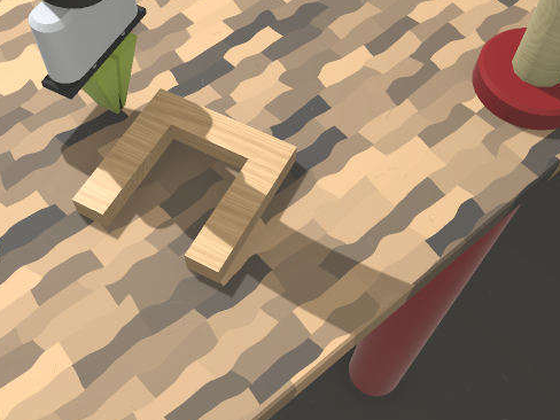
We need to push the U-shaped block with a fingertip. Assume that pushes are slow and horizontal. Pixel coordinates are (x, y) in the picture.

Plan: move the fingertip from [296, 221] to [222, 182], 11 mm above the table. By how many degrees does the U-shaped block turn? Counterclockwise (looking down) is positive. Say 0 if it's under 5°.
0
